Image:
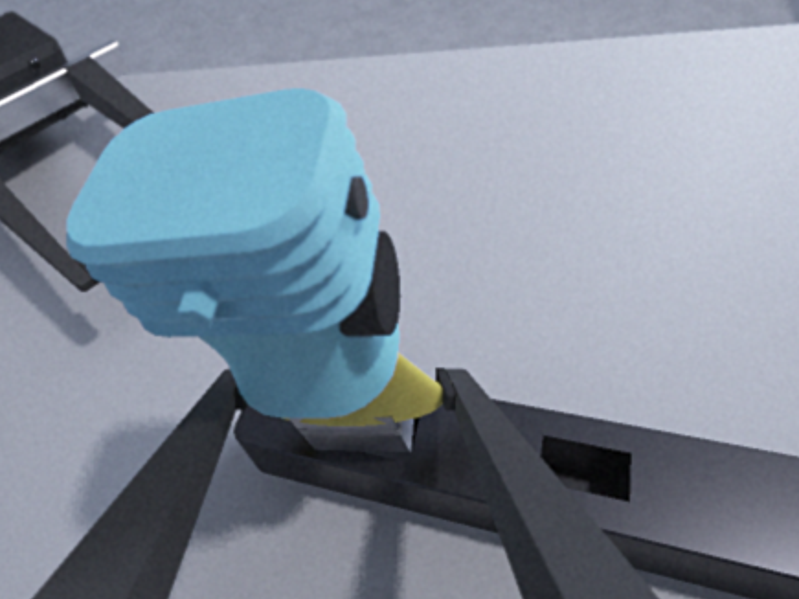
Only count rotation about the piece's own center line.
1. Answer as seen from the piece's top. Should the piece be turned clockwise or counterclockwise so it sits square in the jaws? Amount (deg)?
counterclockwise, 8.8 degrees
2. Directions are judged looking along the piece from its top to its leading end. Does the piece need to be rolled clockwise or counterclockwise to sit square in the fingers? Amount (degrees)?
counterclockwise, 8.8 degrees
